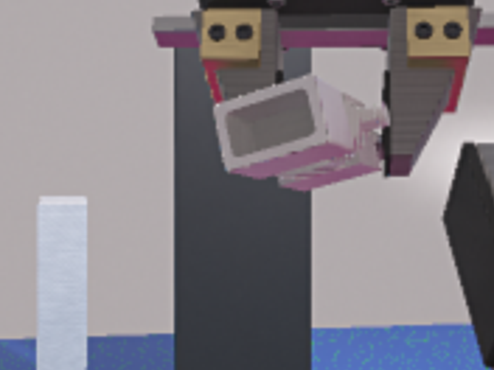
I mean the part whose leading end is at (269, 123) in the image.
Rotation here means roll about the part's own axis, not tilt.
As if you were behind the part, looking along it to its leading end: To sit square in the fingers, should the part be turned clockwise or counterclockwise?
Counterclockwise
